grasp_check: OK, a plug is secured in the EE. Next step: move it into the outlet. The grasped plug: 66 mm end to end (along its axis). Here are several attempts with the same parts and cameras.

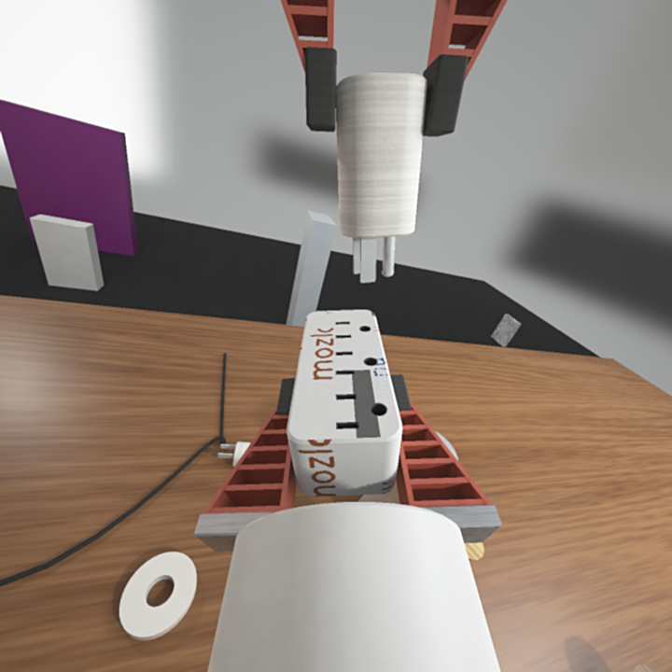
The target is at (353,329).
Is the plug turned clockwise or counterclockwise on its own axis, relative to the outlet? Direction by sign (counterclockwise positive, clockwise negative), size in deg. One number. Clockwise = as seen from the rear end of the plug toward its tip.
10

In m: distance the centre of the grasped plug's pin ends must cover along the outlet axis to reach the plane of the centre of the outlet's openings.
0.028 m

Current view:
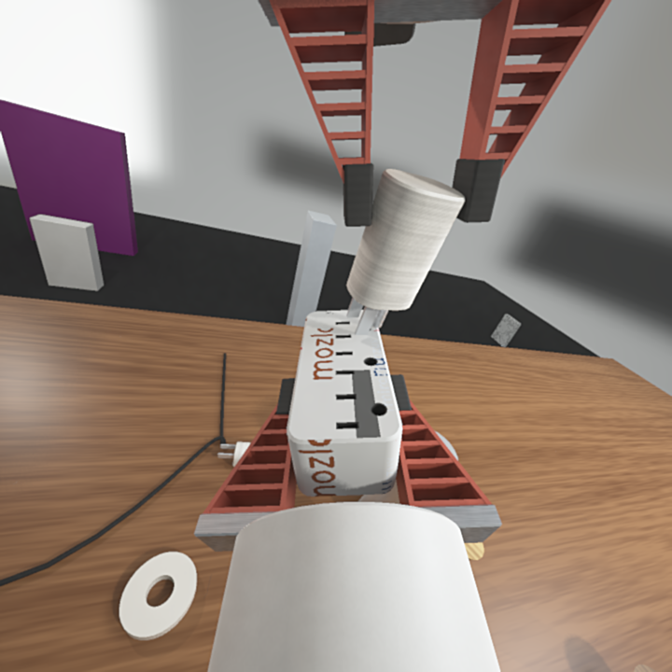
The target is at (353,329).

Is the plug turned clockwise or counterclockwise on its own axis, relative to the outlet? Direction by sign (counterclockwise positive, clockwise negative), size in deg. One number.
18

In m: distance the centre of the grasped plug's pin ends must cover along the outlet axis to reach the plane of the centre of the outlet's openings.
0.002 m
